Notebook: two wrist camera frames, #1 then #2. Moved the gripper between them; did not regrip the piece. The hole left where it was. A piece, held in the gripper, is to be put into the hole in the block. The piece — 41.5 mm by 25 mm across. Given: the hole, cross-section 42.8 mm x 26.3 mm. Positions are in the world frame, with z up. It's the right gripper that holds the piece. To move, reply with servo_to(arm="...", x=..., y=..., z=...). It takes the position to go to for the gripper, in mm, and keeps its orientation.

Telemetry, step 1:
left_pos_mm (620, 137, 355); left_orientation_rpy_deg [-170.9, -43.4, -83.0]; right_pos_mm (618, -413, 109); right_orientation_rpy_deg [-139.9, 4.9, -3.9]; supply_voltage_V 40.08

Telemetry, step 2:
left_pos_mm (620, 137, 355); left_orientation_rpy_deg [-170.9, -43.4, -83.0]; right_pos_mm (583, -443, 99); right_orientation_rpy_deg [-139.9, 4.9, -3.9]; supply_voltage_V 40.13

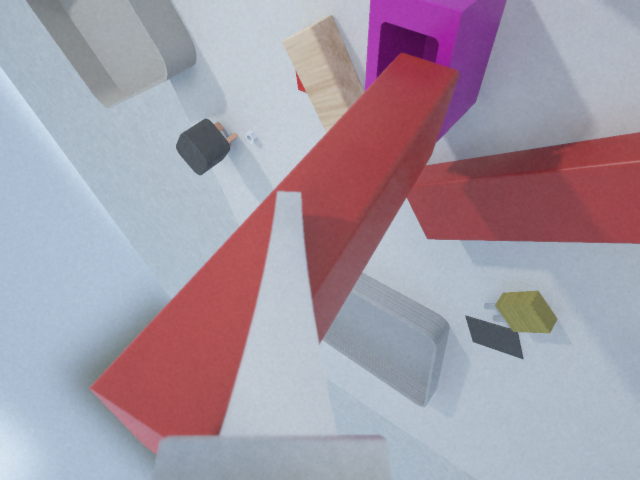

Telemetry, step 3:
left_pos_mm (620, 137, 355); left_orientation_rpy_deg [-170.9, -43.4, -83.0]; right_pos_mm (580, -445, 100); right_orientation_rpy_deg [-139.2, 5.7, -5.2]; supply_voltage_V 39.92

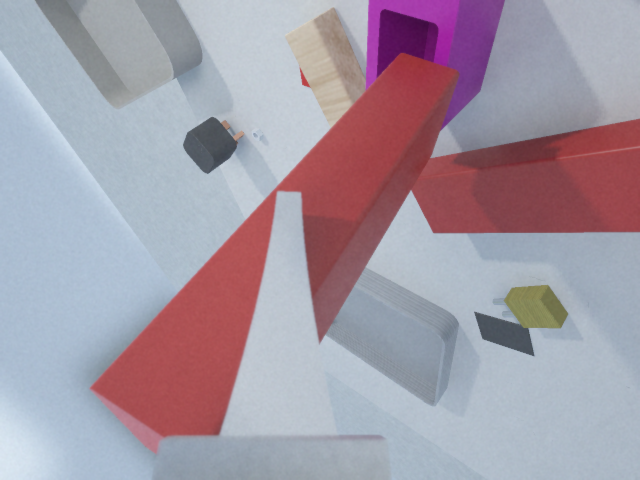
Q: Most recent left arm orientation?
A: [-170.9, -43.4, -83.0]
